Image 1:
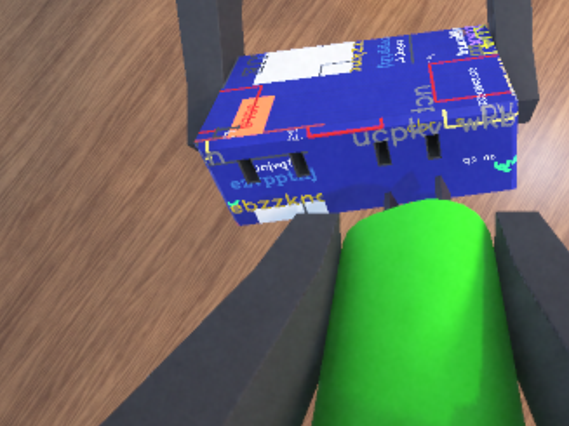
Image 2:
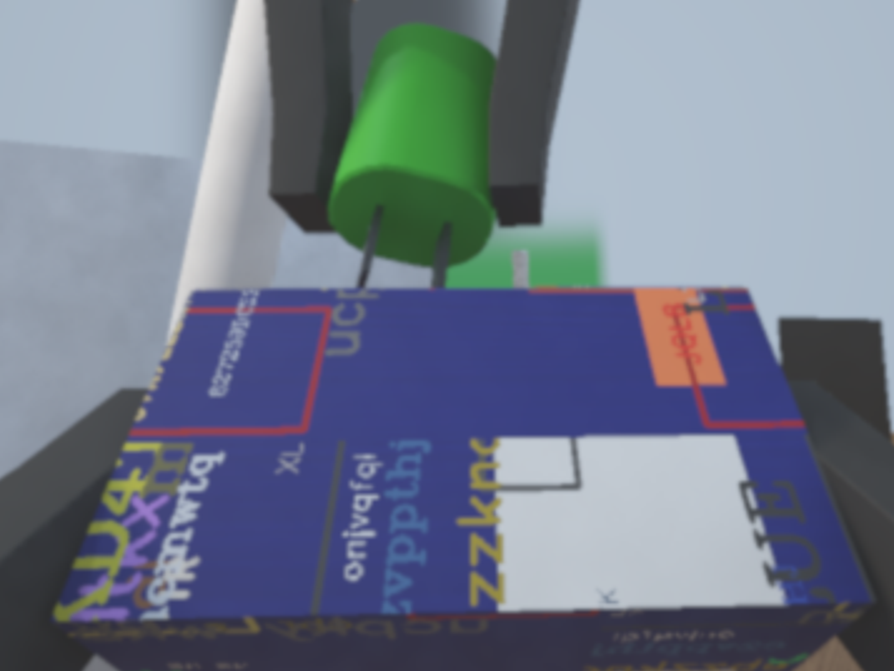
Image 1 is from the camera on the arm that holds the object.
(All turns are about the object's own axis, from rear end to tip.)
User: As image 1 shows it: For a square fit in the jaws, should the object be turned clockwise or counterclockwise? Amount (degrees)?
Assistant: 23° clockwise
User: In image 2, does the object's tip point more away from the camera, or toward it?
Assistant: toward
